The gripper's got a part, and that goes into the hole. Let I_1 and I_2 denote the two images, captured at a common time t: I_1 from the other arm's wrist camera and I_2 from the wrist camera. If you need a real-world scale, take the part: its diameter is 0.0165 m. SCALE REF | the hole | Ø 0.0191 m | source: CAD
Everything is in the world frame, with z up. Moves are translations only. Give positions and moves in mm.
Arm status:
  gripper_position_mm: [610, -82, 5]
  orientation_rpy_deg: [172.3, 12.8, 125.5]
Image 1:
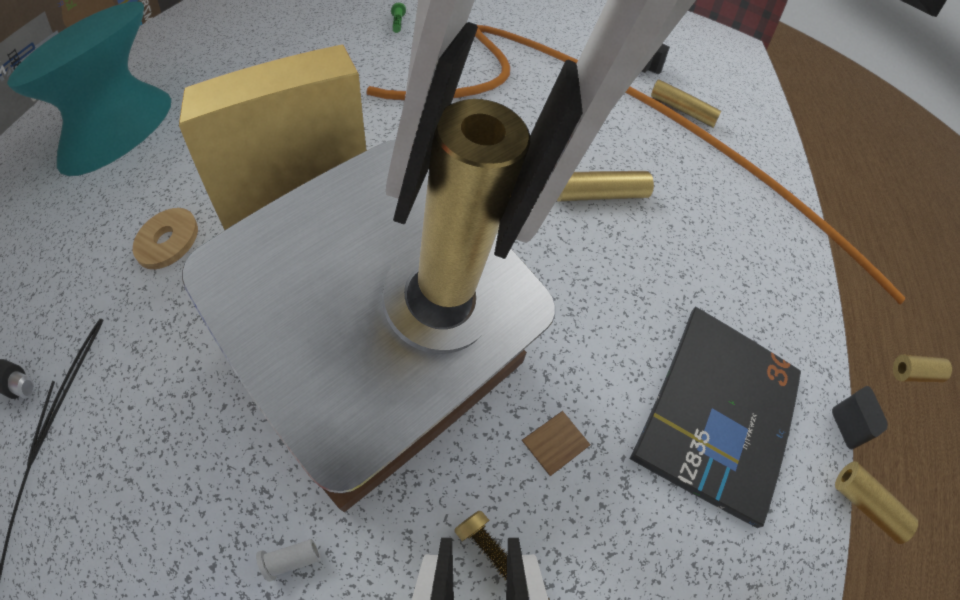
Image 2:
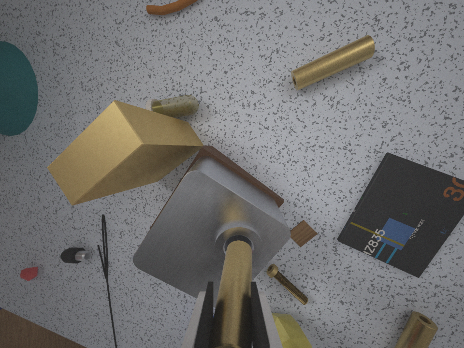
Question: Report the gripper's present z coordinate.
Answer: 5
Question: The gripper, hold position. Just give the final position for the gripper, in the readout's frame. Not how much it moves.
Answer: [610, -82, 5]
